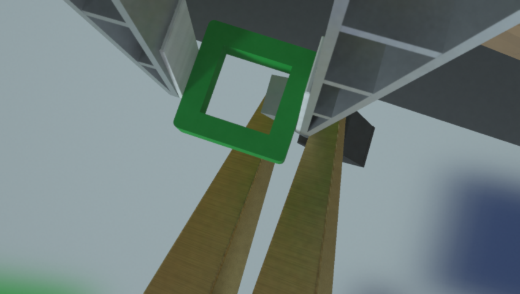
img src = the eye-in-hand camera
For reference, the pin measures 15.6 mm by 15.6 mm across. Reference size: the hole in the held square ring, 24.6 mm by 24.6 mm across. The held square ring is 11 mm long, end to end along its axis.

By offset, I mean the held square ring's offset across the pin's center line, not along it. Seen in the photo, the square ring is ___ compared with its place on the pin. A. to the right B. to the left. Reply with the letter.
B
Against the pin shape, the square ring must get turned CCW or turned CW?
CCW
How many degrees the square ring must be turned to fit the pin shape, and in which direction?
1.6° counterclockwise
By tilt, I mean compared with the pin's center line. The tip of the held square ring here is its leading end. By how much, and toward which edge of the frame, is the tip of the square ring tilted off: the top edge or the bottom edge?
2.4° toward the top edge
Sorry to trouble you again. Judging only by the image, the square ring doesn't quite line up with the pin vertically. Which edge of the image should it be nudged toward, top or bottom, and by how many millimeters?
Top, 3.3 mm
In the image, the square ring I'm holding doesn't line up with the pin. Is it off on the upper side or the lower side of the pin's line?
lower
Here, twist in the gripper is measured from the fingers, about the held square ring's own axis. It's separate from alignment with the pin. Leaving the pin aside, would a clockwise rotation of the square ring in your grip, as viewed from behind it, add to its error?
Yes
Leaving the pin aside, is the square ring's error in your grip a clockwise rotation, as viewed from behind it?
Yes
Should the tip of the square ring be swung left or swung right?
It should be swung right.
